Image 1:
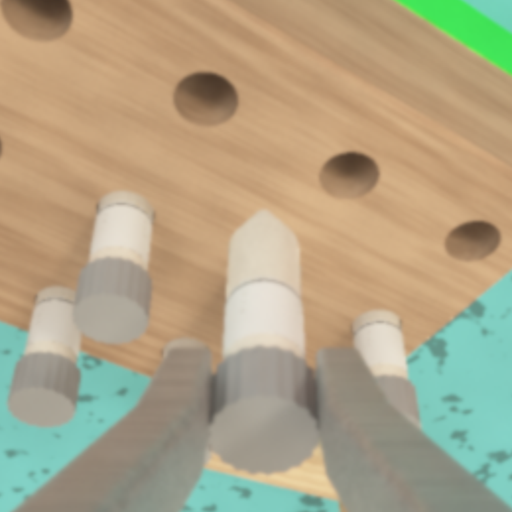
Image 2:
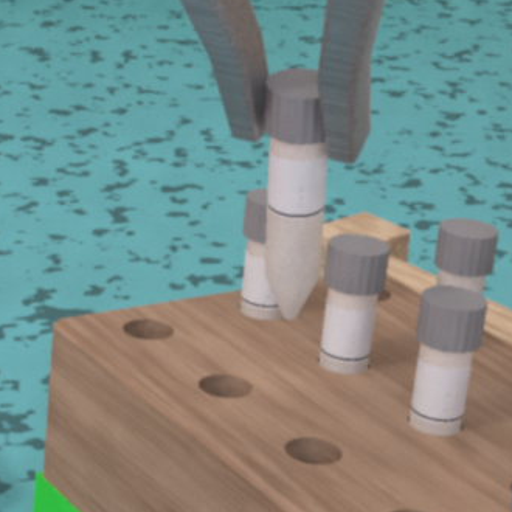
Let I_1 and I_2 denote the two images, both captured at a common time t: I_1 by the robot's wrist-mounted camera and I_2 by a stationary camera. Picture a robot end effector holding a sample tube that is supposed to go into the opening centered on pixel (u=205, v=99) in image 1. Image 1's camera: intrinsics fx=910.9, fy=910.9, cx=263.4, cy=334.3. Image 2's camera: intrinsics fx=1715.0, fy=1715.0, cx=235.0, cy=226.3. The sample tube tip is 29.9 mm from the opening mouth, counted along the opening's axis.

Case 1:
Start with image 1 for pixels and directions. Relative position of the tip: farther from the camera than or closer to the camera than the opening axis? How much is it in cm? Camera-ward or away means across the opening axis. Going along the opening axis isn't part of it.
farther, 0.60 cm

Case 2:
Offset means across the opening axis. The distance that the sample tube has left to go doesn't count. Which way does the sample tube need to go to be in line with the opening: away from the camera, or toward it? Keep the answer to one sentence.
It needs to go toward the camera.
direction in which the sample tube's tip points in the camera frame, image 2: [-0.03, 0.87, 0.49]

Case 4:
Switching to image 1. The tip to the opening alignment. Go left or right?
left

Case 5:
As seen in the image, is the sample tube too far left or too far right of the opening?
Too far right

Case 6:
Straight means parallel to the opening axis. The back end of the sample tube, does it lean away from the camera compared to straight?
No

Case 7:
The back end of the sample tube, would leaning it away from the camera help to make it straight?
Yes
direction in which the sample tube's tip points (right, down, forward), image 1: [0.00, -0.62, 0.78]
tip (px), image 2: x=289, y=315
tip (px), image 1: x=263, y=216
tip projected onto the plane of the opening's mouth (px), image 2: x=276, y=427
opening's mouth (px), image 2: x=313, y=450
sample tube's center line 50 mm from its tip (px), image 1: x=263, y=385
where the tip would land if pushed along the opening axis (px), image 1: x=263, y=125
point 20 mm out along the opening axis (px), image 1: x=202, y=159
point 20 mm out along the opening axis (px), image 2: x=323, y=375

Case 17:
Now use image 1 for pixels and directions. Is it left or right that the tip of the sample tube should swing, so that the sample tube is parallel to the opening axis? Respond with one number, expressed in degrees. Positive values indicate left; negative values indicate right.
+0.8
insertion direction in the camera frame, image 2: [-0.10, 0.94, 0.34]

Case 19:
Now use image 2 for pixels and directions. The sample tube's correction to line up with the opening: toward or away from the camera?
Toward

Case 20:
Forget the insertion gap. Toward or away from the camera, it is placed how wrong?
Too far away from the camera
